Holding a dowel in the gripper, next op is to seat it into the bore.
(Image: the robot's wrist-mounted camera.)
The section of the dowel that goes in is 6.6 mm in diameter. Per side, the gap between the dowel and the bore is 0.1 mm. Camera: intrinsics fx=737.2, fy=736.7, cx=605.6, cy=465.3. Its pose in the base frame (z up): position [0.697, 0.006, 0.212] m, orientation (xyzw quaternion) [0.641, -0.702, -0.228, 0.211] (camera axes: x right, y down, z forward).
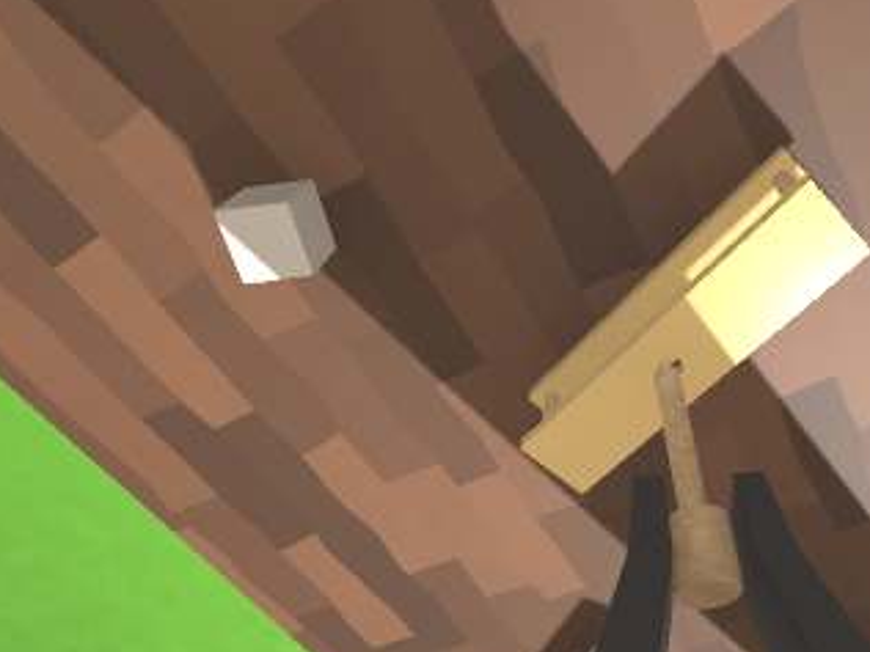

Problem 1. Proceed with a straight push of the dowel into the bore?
No. Swing the dowel's tail end 19° nearer to the camera, pivoting on its tip. Move the dowel 1 mm to the right and 3 mm further from the camera. Then slide it straight in.

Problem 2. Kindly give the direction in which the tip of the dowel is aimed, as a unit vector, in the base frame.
[0.33, 0.06, -0.94]

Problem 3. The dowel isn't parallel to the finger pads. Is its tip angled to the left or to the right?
Left

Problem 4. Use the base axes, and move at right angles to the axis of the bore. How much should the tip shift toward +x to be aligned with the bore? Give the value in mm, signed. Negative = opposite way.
-3

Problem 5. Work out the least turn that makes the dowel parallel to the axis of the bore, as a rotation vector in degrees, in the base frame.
[-4, 19, 0]

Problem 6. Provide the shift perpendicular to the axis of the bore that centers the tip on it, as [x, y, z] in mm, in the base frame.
[-2.7, -1.5, 0.0]

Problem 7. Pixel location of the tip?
x=666, y=373

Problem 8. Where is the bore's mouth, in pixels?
x=670, y=368

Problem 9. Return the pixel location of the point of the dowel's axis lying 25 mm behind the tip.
x=681, y=450

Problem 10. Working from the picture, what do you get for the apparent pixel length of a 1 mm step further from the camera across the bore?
3.3

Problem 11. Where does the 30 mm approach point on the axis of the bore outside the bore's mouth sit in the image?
x=680, y=429

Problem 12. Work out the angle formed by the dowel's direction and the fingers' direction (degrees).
23

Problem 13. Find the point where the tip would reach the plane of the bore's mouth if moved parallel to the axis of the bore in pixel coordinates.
x=664, y=359

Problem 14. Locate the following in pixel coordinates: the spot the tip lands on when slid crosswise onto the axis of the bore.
x=672, y=381
